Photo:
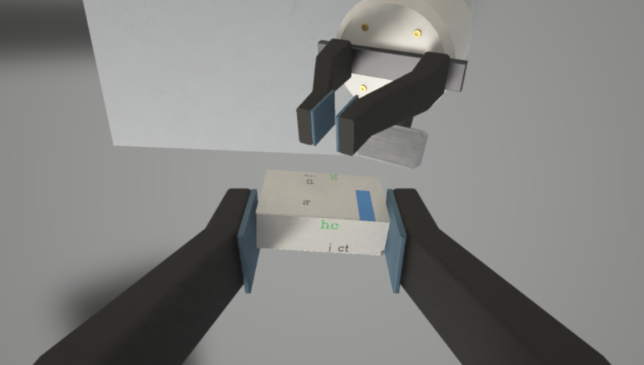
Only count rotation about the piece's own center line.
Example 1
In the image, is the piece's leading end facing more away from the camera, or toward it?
away

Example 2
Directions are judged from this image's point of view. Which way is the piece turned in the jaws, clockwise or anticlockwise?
clockwise

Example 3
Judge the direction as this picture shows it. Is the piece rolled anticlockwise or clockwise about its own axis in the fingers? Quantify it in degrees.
clockwise, 5 deg
